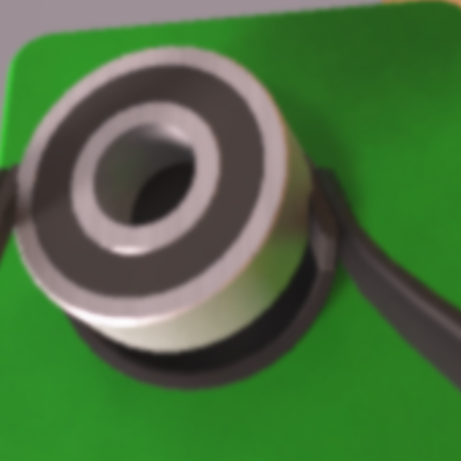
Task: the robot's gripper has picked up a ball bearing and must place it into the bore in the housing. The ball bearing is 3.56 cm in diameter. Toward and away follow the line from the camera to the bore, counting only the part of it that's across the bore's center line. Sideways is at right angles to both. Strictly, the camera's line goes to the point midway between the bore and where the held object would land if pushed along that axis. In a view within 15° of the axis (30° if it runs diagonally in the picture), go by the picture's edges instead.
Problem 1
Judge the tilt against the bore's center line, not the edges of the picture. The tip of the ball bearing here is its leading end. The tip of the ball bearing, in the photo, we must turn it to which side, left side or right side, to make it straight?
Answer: left

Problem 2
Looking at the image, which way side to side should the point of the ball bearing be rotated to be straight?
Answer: Left

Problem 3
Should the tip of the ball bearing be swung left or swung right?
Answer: It should be swung left.

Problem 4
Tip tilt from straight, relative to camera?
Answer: 5° toward the camera.

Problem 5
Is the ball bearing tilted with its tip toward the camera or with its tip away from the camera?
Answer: It's tilted 5° with its tip toward the camera.

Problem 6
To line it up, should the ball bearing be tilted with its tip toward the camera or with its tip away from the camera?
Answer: Tilt it 5° with its tip away from the camera.
